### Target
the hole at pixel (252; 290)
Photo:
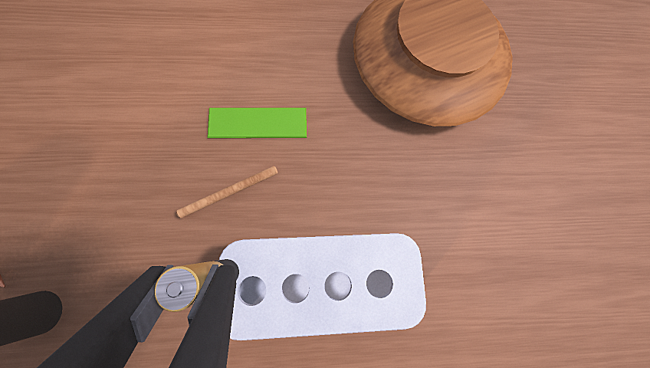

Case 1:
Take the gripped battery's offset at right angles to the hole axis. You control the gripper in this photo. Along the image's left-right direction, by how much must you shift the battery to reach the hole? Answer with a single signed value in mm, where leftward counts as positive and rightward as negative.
-10.2 mm

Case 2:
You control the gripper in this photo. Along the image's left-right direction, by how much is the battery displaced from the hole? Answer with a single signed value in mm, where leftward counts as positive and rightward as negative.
+10.2 mm

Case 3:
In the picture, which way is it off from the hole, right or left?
left

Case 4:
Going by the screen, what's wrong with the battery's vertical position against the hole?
It's high

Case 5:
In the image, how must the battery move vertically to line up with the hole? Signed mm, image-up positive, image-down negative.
-7.2 mm
